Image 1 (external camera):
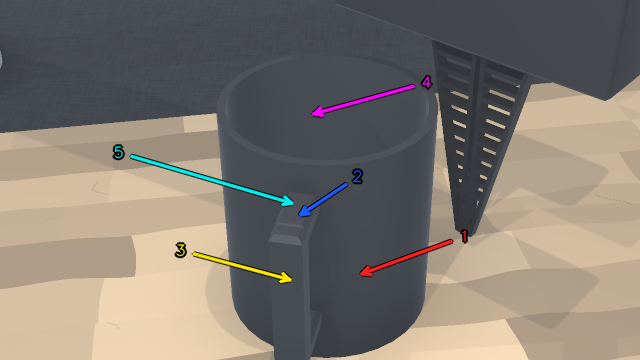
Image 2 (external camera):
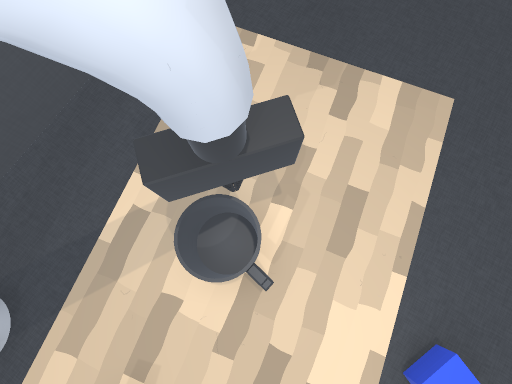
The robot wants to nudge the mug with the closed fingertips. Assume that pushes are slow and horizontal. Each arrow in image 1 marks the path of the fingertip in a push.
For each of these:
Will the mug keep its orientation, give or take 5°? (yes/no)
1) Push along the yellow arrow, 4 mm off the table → yes
